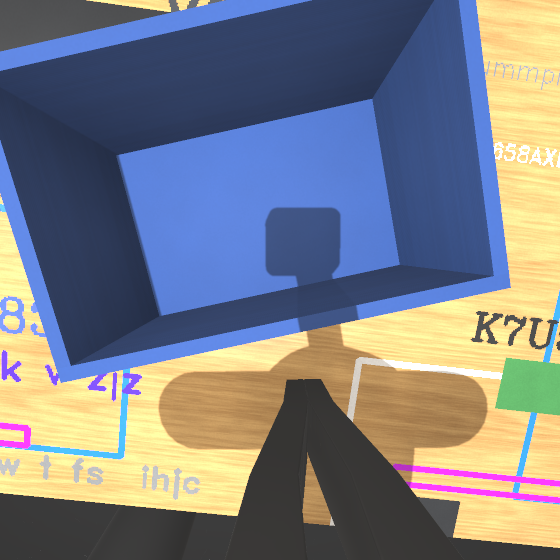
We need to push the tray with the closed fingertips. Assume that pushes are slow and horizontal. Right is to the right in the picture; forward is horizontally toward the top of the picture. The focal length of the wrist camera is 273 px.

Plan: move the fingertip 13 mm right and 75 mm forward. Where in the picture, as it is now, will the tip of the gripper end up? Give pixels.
[333, 244]

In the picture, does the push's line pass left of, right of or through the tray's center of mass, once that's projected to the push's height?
Right of it

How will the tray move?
It slides, and turns counterclockwise by about 20° (seen from above).

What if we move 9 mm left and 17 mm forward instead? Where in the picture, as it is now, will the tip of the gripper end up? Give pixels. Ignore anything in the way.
[285, 368]

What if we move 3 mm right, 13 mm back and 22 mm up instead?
[315, 463]

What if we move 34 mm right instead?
[375, 402]

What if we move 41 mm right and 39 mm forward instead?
[393, 322]
